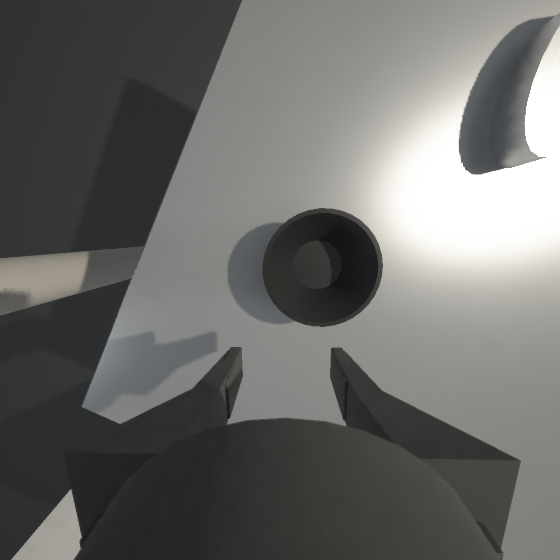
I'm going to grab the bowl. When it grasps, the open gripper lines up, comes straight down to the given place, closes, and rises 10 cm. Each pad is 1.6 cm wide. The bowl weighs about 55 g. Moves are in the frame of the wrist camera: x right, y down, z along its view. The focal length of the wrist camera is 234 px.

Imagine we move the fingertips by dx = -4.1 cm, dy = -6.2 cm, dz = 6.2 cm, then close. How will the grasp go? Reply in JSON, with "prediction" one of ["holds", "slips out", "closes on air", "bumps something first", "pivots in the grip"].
{"prediction": "bumps something first"}

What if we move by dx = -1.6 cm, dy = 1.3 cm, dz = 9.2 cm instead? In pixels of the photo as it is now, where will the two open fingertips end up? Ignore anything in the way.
(241, 342) and (293, 342)

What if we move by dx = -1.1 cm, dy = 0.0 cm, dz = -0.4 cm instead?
(221, 364) and (311, 365)

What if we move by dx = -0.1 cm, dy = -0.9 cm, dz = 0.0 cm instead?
(241, 346) and (328, 347)

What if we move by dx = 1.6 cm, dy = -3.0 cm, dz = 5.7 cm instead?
(273, 301) and (335, 301)
